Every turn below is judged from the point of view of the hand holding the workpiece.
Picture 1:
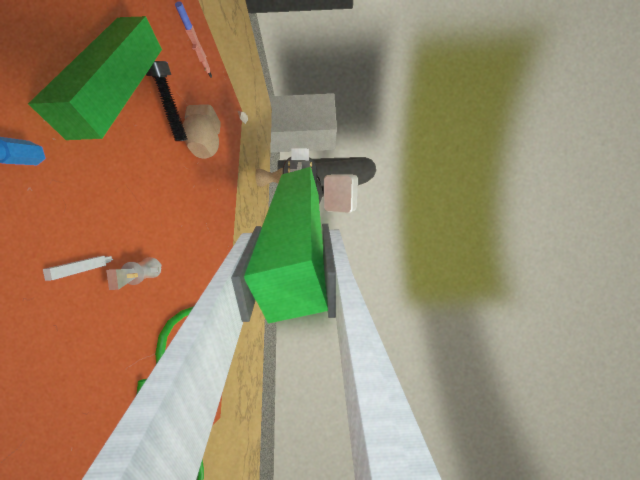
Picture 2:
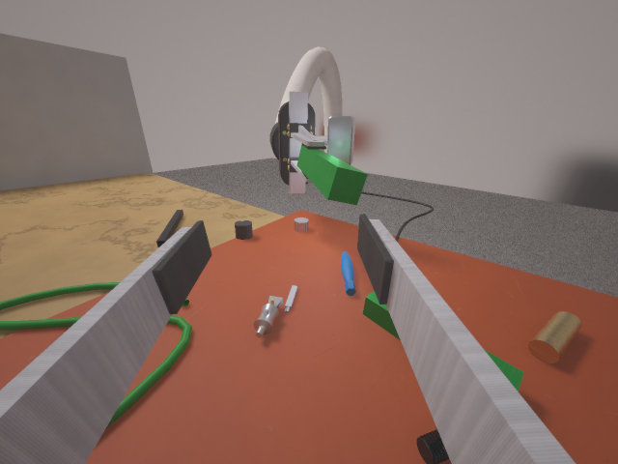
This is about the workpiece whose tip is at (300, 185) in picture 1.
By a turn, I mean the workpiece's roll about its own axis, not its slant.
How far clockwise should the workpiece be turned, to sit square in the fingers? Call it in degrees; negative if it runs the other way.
13
